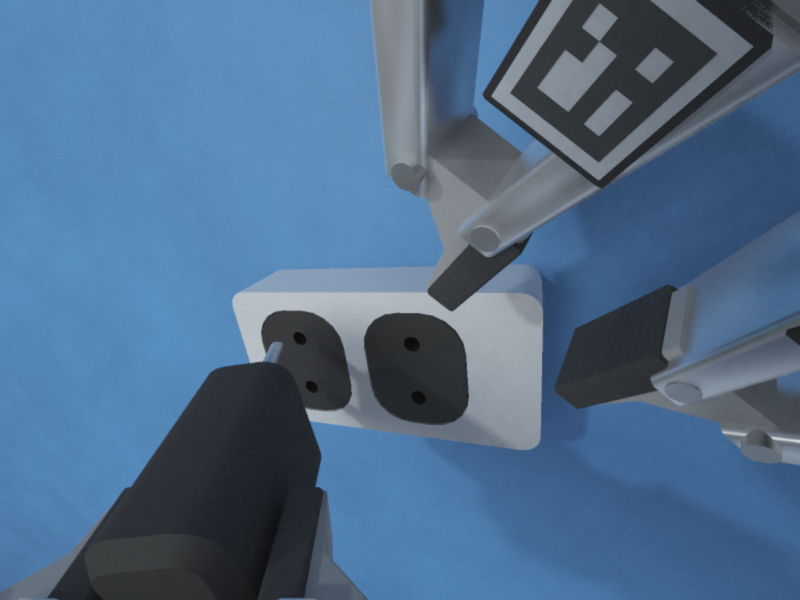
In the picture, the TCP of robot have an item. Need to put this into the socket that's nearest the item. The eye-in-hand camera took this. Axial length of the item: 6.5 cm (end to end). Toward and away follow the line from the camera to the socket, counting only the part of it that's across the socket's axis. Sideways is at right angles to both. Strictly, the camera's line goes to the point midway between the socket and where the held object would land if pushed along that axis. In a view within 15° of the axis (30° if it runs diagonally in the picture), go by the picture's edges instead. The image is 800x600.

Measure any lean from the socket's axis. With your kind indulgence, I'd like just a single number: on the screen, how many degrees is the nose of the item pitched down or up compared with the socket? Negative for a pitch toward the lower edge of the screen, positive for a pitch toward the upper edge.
+16°
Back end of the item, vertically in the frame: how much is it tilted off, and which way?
16°, down
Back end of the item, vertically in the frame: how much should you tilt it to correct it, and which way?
16°, up
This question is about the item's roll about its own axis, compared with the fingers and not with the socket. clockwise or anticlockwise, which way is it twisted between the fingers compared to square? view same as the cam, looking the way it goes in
anticlockwise
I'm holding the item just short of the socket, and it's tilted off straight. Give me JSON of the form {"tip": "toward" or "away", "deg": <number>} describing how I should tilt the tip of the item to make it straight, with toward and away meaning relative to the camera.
{"tip": "toward", "deg": 11}
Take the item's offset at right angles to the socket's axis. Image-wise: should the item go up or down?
Down
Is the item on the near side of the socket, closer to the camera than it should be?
Yes
